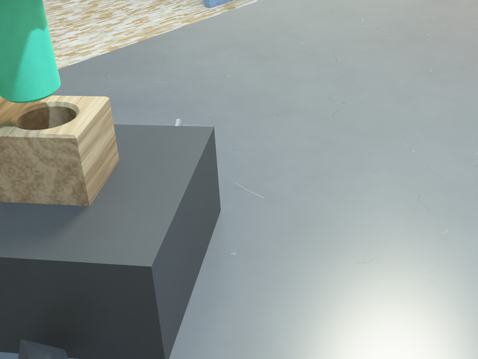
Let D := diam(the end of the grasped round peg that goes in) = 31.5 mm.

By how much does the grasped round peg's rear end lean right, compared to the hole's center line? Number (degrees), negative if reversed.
-1
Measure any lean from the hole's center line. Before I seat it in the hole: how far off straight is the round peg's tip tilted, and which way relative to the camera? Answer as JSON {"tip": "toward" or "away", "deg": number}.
{"tip": "away", "deg": 2}
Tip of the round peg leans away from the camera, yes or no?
Yes
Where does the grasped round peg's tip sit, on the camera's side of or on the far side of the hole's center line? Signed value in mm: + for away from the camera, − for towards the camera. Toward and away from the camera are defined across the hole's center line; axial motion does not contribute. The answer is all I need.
-0.1
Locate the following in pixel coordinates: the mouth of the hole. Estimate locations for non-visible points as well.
(45, 115)
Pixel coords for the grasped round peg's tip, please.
(31, 91)
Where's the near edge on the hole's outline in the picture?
(48, 127)
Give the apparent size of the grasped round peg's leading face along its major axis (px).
54
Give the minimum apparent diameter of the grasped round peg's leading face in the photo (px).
21
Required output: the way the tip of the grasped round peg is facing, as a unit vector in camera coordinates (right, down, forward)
[0.06, 0.84, 0.54]
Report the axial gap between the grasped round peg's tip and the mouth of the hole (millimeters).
14.9
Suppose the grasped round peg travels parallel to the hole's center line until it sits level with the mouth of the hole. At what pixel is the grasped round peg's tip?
(36, 116)
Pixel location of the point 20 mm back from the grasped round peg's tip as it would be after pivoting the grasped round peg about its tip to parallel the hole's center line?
(23, 54)
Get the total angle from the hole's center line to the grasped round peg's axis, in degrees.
3
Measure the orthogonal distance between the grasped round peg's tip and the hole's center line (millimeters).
4.6
